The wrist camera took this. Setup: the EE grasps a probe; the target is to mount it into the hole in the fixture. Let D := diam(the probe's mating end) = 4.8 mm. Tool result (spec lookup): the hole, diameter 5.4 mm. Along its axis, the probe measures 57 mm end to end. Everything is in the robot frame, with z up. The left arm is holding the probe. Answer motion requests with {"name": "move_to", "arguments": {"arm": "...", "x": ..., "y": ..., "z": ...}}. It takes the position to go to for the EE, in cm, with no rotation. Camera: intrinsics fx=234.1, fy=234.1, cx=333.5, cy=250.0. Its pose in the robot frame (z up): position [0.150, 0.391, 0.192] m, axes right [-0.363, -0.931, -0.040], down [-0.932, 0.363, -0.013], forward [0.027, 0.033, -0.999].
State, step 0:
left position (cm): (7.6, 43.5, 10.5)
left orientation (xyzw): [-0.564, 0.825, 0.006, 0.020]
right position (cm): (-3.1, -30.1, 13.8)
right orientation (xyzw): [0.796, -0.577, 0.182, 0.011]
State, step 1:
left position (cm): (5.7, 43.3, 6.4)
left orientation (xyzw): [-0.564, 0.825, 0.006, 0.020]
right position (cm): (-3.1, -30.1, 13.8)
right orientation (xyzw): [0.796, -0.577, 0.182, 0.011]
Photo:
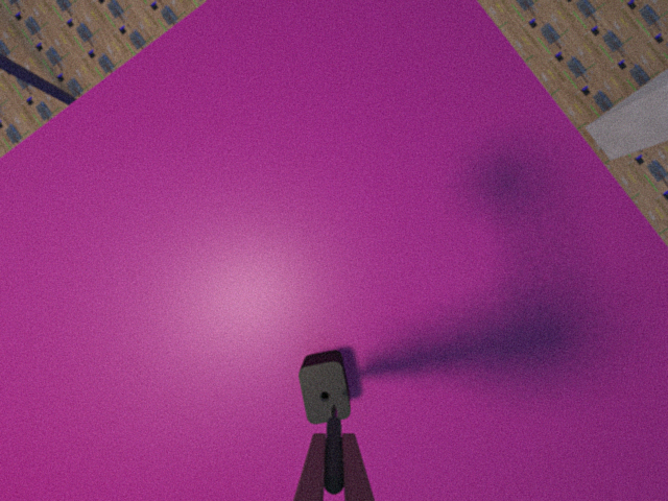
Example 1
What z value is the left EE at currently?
6.4

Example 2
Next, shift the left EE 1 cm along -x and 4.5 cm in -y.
{"name": "move_to", "arguments": {"arm": "left", "x": 4.7, "y": 38.8, "z": 6.4}}
